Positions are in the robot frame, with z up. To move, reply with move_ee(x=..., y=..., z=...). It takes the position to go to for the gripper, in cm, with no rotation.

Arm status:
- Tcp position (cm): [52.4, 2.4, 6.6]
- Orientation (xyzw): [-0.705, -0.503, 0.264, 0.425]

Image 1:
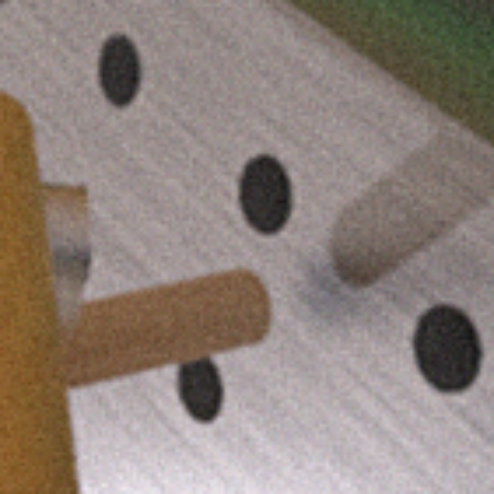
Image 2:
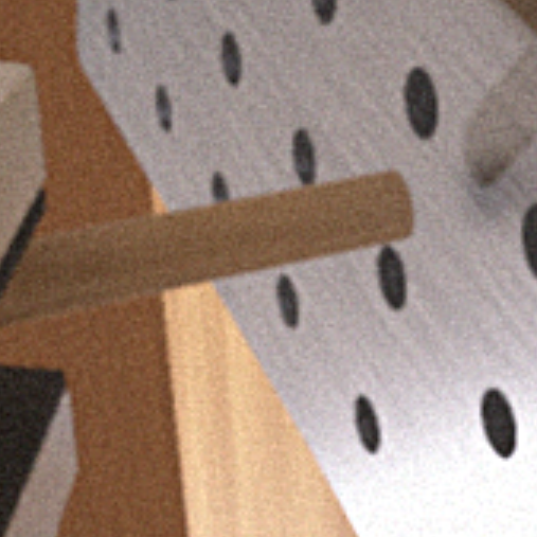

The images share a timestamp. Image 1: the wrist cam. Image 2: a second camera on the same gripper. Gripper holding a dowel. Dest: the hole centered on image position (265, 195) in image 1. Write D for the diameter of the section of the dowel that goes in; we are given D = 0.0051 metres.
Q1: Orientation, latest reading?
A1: [-0.705, -0.503, 0.264, 0.425]
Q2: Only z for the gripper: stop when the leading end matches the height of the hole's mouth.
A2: move_ee(x=52.4, y=2.4, z=6.3)
